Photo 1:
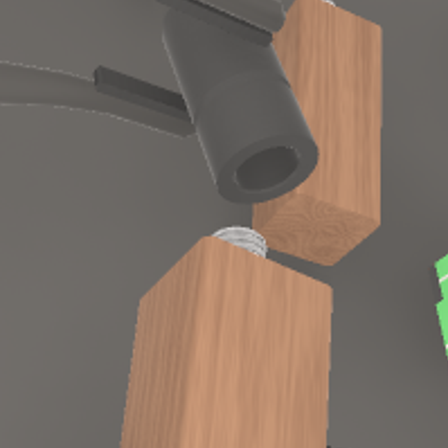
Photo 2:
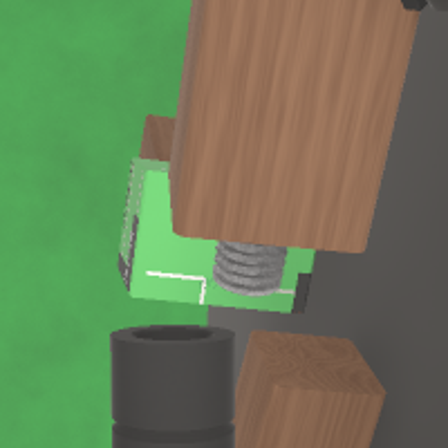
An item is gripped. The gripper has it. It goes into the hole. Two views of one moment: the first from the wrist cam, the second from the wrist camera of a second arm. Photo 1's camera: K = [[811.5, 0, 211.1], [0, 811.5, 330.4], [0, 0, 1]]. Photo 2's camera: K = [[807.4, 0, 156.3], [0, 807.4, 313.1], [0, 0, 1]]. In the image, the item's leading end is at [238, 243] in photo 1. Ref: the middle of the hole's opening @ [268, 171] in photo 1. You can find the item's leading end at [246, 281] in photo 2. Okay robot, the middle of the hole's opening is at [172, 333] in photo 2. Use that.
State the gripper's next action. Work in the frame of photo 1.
Swing the item's back end 19° right and 12° away from the camera, pivoting on its tip. Move the item 9 mm right and 5 mm towards the camera. Then slide it straight in.
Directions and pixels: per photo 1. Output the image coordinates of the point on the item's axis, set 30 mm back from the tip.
[224, 401]
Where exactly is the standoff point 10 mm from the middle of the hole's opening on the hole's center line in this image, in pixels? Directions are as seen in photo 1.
[287, 219]
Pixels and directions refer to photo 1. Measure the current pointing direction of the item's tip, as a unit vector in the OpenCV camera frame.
[0.09, -0.85, 0.51]
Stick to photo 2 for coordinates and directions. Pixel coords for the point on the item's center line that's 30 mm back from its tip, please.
[285, 62]
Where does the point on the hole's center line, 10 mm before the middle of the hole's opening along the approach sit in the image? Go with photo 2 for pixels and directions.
[172, 264]
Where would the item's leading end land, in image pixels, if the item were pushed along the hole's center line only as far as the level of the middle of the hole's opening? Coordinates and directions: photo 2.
[245, 335]
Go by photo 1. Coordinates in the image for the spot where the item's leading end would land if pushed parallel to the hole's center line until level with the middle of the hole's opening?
[224, 206]
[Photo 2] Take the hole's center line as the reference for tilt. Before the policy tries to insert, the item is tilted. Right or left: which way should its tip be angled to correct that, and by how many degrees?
Right, 8 degrees
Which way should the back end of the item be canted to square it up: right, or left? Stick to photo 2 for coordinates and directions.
It should be canted left.
